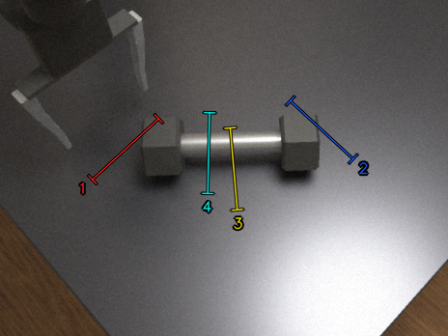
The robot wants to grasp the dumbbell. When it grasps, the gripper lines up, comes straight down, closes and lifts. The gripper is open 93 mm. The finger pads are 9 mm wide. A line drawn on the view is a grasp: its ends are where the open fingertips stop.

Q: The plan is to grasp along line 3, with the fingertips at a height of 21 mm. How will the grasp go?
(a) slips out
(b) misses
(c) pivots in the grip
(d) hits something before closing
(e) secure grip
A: e
